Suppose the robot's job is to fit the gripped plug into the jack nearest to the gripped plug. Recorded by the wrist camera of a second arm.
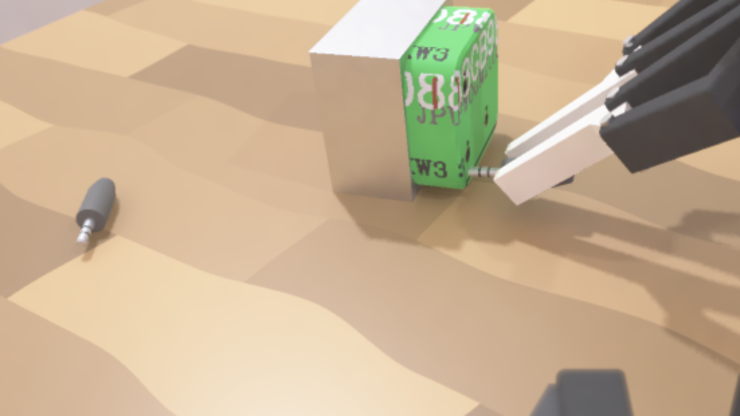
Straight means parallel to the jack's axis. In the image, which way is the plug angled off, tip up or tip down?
Tip down
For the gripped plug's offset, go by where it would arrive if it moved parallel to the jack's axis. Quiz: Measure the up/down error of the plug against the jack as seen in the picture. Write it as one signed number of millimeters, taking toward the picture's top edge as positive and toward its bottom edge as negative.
-6.1 mm
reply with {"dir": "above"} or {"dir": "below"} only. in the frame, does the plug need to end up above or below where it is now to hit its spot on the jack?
{"dir": "above"}
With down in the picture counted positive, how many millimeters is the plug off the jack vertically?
6.1 mm
